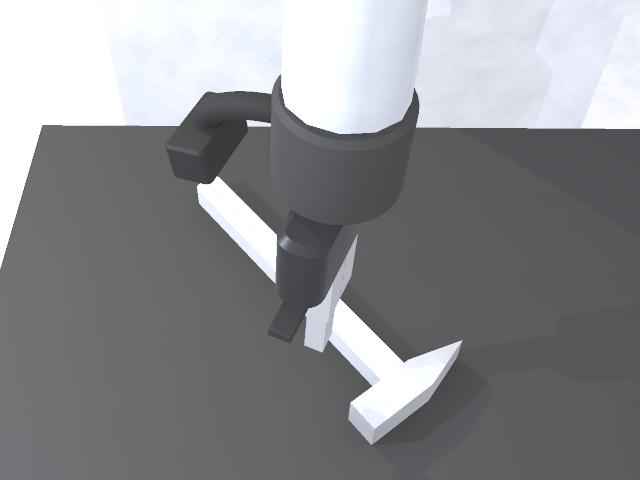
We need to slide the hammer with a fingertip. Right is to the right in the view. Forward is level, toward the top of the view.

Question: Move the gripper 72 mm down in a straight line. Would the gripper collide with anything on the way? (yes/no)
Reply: yes
